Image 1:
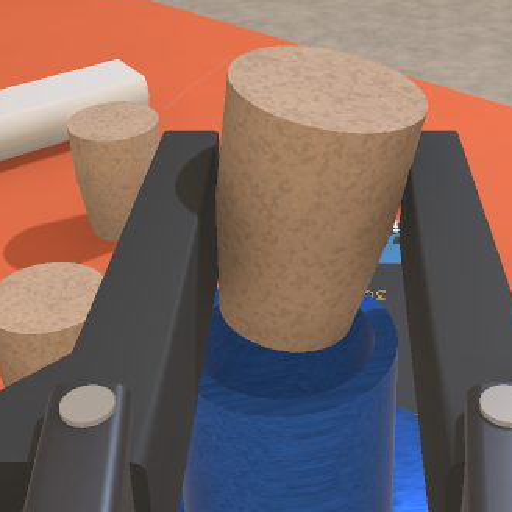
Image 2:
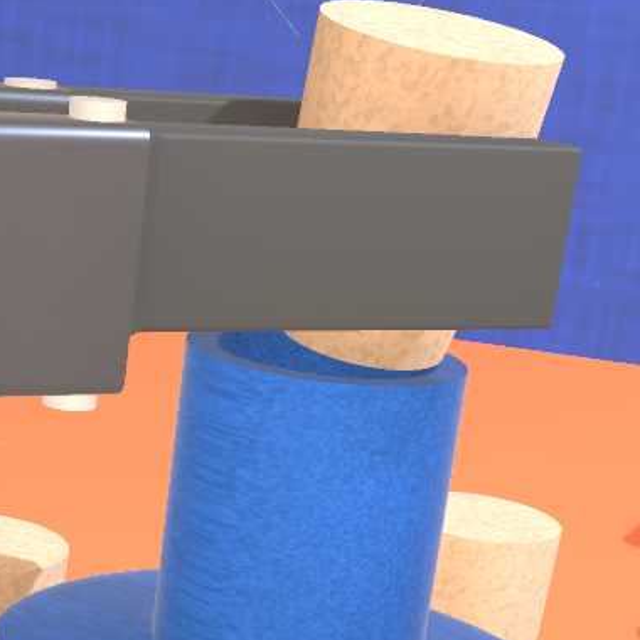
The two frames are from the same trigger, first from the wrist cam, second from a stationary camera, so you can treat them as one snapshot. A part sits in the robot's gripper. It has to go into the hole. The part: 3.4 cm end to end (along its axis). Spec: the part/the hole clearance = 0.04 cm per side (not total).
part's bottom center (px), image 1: [285, 308]
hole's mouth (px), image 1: [284, 337]
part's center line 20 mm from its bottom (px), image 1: [310, 183]
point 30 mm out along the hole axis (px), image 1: [279, 139]
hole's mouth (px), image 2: [325, 351]
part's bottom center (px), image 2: [360, 335]
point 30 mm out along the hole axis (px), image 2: [364, 73]
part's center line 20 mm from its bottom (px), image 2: [406, 160]
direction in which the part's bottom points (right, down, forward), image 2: [-0.15, 0.89, 0.43]
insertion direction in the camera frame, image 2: [-0.08, 0.96, 0.28]
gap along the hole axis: 1.8 mm
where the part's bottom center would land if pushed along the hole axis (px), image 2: [357, 351]
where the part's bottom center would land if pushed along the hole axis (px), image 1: [286, 319]

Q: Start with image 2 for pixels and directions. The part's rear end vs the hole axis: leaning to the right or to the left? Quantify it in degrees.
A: 6° right

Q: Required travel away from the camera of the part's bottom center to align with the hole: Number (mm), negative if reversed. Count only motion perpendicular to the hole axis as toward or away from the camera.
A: -2.1

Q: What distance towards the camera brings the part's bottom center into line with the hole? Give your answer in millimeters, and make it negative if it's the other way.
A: 2.1

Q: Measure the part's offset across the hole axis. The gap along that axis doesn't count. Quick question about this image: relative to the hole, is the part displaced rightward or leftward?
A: It's displaced rightward.

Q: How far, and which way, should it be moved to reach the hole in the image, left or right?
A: 3.5 mm left

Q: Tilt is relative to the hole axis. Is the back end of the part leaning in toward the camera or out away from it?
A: toward

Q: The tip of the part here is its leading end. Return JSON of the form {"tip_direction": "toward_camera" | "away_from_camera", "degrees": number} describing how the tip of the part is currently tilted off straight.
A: {"tip_direction": "away_from_camera", "degrees": 8}
